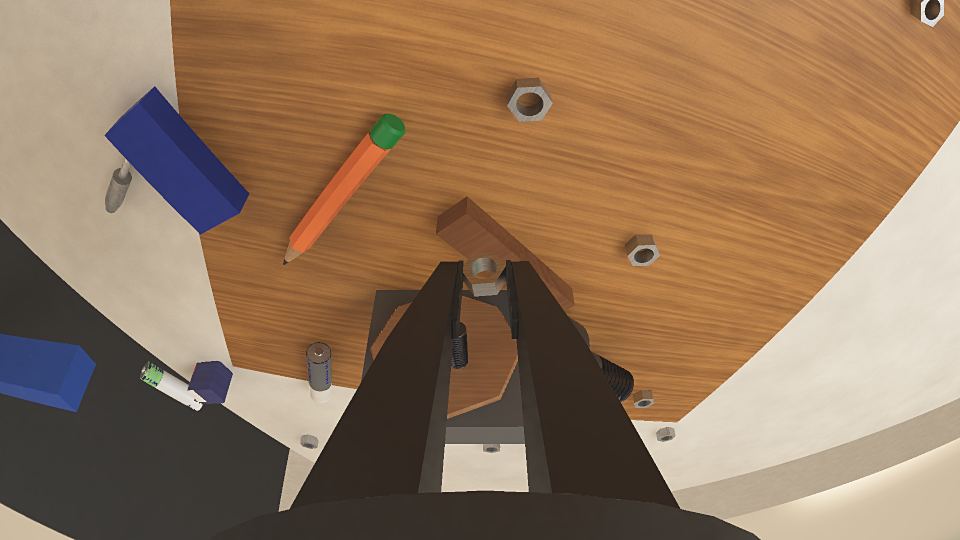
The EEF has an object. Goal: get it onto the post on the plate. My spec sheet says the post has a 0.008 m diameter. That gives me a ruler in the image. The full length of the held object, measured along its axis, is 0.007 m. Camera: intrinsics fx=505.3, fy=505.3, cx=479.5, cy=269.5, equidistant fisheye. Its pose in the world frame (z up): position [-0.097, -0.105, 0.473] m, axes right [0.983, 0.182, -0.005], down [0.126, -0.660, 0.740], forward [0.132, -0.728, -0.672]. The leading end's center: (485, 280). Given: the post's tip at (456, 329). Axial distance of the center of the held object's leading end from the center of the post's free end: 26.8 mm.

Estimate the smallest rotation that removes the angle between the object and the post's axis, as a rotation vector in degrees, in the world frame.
[-2, 0, -7]
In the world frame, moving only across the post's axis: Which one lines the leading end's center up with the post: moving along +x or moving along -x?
-x
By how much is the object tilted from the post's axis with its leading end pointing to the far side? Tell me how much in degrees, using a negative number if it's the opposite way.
2.2
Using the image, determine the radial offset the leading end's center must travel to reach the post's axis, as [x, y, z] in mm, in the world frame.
[-10.9, -2.1, 0.7]
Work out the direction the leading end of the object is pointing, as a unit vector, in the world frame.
[0.31, -0.95, -0.04]
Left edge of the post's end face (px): (445, 329)
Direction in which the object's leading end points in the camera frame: [0.13, 0.63, 0.76]
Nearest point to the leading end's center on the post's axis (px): (452, 282)
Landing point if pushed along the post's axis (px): (485, 327)
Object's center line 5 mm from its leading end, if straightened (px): (485, 270)
